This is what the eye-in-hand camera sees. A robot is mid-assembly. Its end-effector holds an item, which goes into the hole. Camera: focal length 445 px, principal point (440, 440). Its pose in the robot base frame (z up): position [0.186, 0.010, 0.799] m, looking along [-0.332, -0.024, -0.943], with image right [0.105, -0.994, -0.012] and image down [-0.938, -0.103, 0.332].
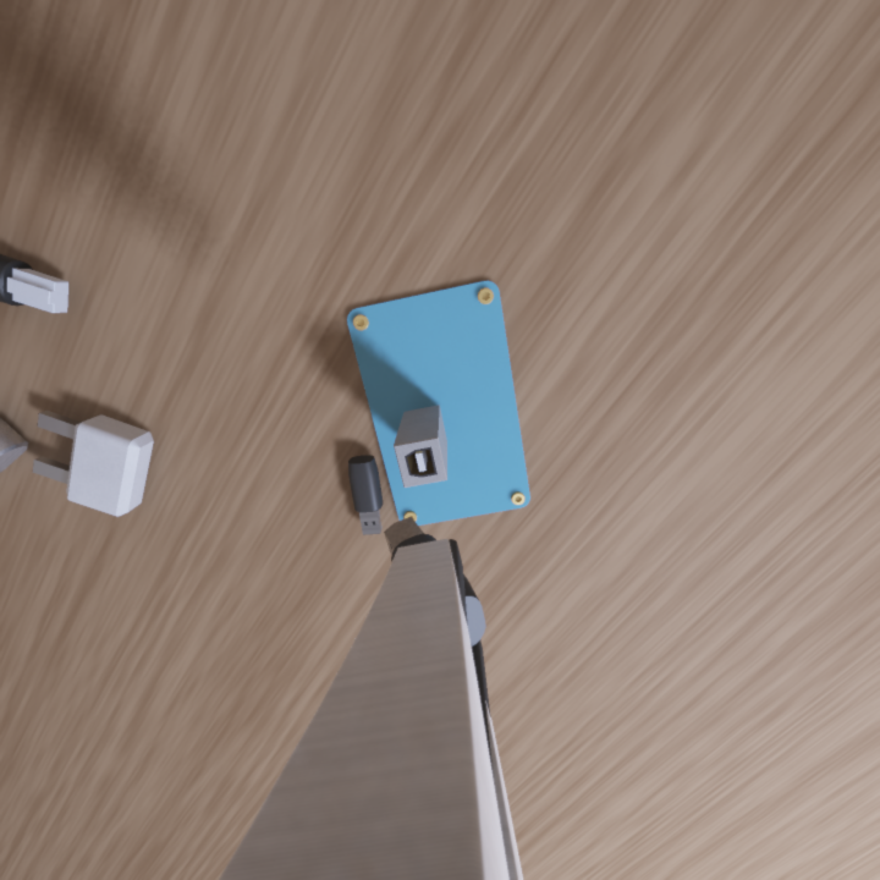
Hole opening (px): (420, 463)
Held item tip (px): (400, 535)
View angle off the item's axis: 32°
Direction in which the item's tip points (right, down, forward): [-0.37, -0.25, 0.90]
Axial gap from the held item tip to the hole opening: 45 mm
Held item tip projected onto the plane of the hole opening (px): (413, 464)
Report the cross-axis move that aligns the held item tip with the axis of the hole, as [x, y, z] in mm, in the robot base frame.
[0.6, -2.4, 0.0]
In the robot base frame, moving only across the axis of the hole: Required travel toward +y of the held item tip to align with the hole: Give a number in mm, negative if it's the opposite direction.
-2
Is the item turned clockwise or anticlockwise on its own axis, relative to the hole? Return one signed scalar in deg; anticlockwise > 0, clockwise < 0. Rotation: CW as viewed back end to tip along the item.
1
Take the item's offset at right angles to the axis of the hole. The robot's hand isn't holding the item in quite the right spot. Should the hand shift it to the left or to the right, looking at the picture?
It should shift it to the right.
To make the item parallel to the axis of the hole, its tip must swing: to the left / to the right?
Right
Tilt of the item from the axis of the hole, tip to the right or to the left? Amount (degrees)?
Left, 21°
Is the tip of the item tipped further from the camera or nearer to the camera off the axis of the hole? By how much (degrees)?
Further, 7°
